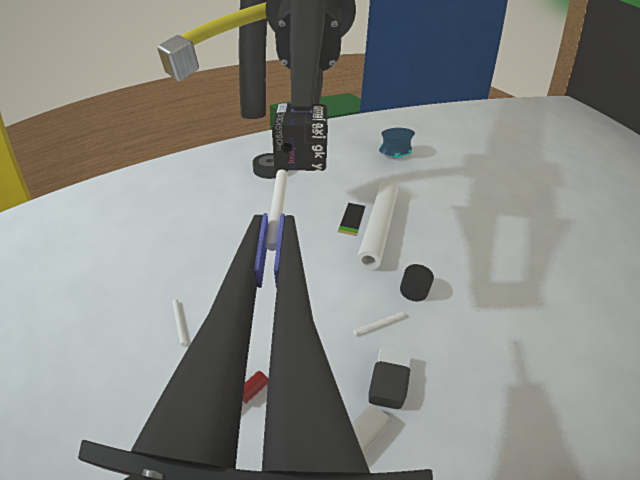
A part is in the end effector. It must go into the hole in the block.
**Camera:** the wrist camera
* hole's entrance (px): [286, 147]
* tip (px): [282, 173]
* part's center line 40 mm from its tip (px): [272, 240]
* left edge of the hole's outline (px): [280, 146]
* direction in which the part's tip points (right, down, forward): [0.02, -0.74, 0.67]
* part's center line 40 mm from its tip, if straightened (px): [273, 239]
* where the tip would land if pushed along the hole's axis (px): [286, 143]
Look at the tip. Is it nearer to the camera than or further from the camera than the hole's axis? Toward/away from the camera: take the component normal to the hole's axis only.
nearer
